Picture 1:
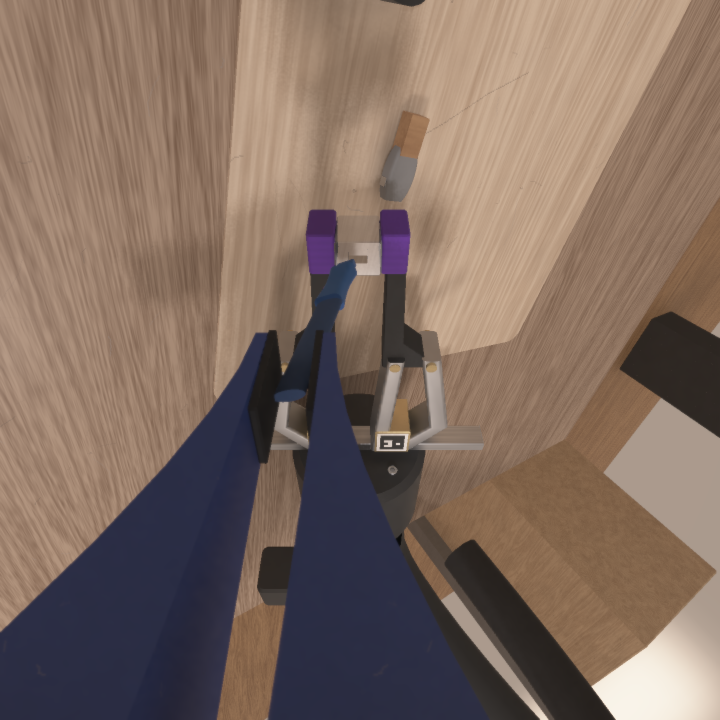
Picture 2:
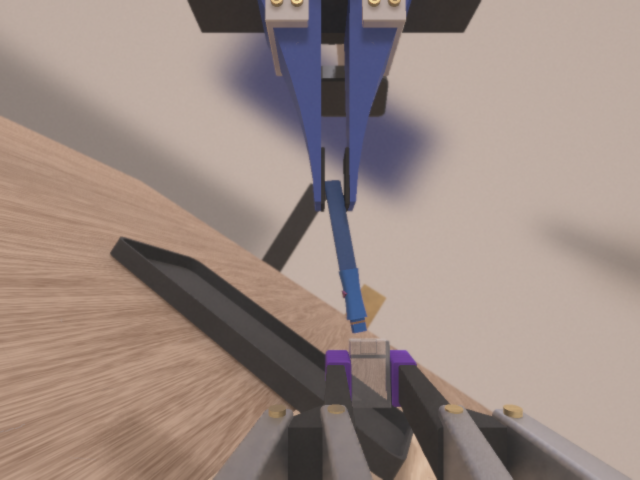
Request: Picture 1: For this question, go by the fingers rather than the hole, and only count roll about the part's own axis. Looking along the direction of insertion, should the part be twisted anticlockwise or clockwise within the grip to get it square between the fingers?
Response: clockwise
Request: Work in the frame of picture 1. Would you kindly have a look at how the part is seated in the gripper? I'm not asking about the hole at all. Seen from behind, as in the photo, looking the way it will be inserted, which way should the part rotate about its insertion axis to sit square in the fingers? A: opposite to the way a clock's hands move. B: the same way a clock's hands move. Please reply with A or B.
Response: B
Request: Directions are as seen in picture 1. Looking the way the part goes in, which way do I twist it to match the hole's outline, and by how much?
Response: Clockwise, 22.0°
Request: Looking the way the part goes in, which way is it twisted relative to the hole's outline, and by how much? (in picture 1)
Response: Counterclockwise, 22.0°
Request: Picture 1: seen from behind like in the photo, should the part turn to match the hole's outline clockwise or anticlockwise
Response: clockwise
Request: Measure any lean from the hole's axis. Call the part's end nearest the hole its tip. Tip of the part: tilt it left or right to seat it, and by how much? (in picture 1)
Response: Left by 9.7°
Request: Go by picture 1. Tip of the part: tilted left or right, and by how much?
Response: Right by 9.7°
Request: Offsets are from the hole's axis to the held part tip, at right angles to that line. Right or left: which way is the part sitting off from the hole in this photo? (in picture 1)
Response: left
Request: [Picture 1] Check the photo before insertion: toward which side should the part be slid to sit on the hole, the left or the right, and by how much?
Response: The right, 3 mm
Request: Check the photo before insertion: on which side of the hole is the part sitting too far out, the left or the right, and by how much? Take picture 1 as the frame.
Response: The left, 3 mm
